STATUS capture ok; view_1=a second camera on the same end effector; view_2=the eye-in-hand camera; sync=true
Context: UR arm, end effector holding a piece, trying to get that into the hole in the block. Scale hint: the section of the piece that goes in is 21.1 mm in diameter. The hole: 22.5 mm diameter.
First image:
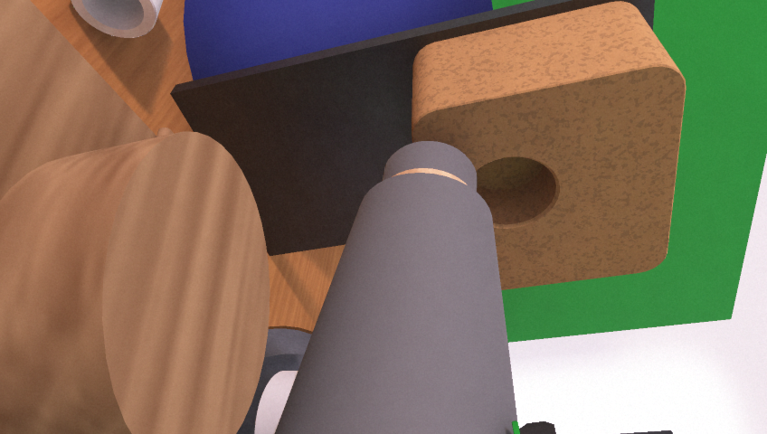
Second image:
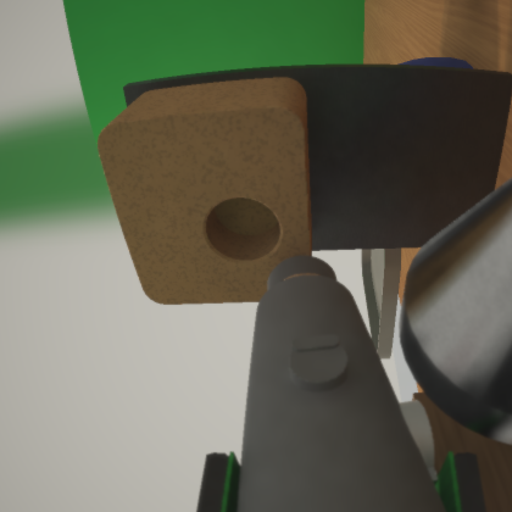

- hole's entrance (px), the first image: (509, 194)
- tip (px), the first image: (430, 175)
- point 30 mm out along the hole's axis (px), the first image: (526, 290)
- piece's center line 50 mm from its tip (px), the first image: (406, 379)
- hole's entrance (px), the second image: (242, 232)
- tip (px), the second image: (301, 282)
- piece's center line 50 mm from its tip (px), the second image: (322, 421)
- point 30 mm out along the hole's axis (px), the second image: (227, 301)
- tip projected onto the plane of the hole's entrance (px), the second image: (302, 270)
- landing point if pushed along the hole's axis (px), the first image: (430, 159)
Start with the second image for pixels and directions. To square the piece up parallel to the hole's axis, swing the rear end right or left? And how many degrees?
left, 5 degrees
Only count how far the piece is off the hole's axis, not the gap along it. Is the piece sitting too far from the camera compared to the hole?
Yes
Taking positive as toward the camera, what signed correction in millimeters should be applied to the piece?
+12.0 mm
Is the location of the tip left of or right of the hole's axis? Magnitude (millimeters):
right, 19.5 mm
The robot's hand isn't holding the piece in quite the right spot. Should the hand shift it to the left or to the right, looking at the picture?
It should shift it to the left.
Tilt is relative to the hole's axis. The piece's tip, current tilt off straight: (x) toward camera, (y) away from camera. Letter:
y
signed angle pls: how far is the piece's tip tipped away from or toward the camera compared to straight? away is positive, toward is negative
+3°
